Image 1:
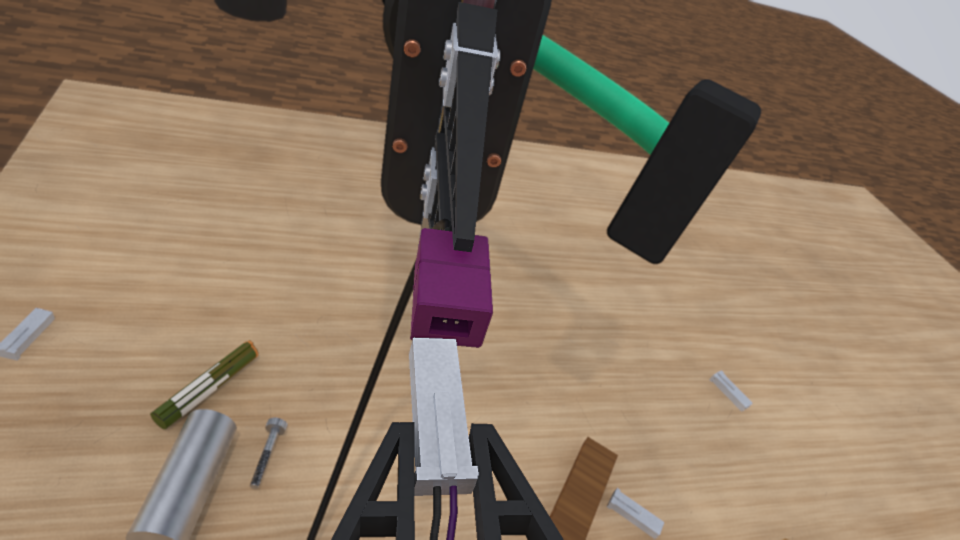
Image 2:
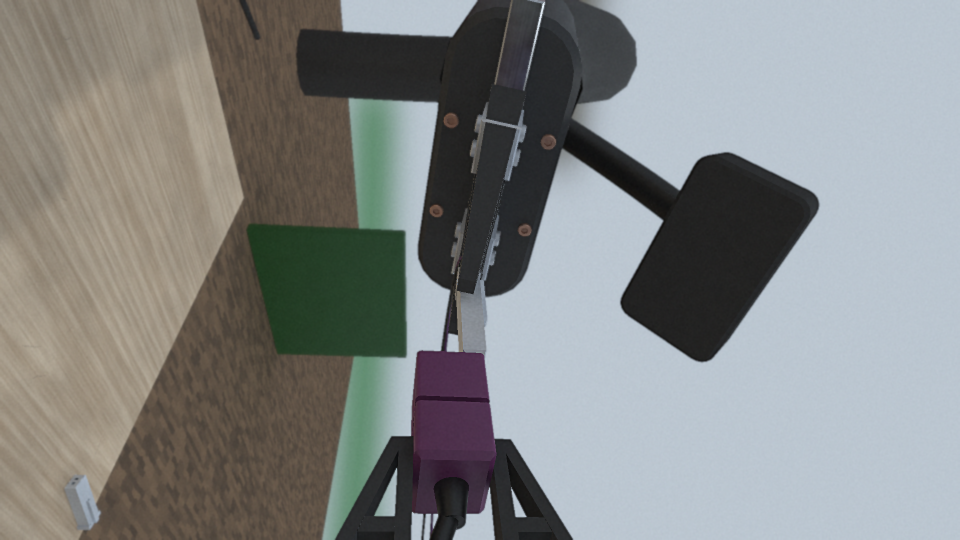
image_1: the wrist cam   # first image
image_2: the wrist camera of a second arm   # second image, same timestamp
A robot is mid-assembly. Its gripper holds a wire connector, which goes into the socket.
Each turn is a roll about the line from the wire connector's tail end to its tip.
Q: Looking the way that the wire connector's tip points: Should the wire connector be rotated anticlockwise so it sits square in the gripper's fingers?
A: Yes
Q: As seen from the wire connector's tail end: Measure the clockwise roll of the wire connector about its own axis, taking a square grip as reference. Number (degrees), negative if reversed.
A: 4.3
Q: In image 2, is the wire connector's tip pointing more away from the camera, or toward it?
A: Toward
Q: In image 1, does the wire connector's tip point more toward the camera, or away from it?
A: Away
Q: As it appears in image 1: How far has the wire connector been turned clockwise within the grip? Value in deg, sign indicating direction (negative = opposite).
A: 4.3
